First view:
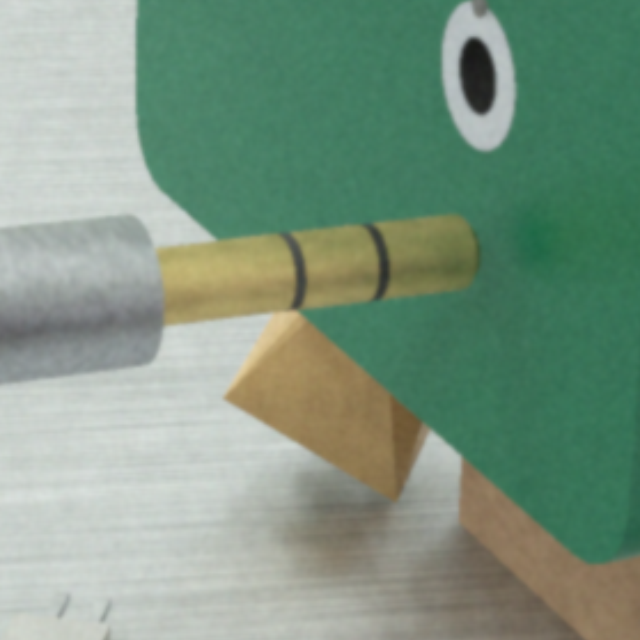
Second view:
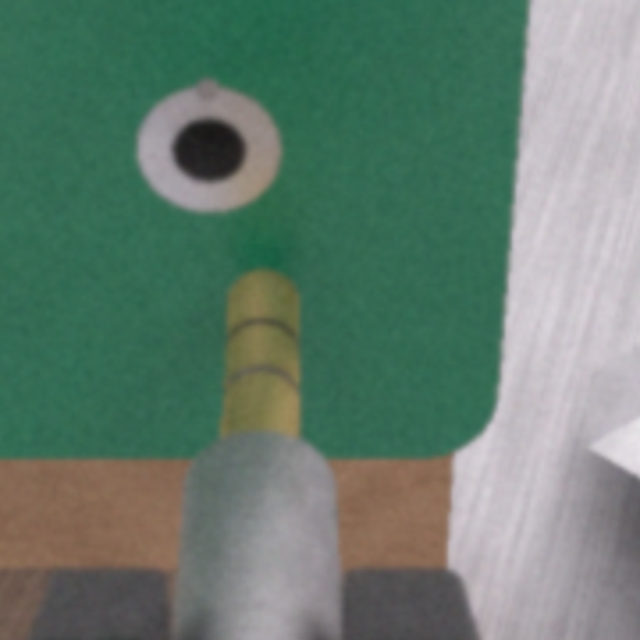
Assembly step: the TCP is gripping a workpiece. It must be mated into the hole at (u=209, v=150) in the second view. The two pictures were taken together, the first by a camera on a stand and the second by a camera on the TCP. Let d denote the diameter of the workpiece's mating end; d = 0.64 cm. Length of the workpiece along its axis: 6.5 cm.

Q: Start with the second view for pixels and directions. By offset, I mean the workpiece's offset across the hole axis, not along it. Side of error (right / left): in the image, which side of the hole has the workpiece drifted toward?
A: Right
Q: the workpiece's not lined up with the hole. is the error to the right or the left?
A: to the right
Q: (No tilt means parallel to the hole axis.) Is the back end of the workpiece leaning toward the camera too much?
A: Yes
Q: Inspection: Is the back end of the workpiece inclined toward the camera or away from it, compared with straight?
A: The back end is inclined 2° toward the camera.
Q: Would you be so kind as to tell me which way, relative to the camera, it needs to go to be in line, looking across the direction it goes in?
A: Toward the camera
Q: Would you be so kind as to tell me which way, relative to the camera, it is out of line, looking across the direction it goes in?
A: Away from the camera
